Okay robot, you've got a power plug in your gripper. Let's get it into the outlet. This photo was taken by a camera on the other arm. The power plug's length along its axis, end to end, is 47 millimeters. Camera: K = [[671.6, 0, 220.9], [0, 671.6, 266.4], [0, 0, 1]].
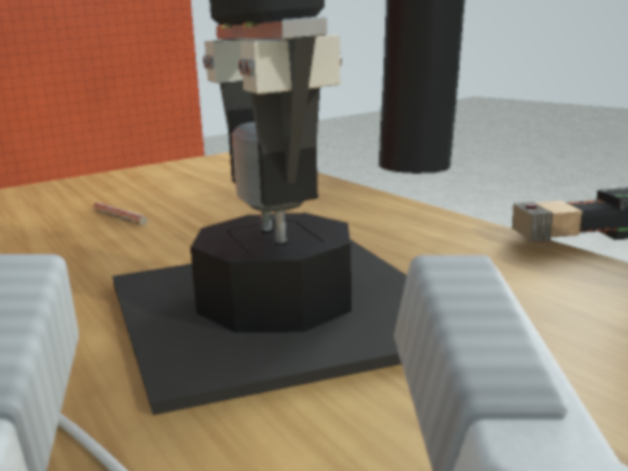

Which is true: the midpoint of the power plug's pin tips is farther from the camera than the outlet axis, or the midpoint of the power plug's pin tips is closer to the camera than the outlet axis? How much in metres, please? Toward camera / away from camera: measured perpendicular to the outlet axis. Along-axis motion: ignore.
Unclear from this view: somewhere between 0.0070 m closer and 0.0030 m farther. A closer look or another angle would help.

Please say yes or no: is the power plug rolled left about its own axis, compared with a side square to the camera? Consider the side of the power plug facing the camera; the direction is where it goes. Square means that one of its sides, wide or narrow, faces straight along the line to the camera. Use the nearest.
No
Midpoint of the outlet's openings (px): (273, 236)
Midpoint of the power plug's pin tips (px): (273, 236)
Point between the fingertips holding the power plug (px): (272, 190)
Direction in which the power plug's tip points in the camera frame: [0.08, 0.94, 0.34]

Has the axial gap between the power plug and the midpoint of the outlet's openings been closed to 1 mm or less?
Yes
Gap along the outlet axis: 0.0001 m
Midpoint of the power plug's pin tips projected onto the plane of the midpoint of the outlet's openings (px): (273, 236)
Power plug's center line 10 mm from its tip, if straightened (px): (272, 213)
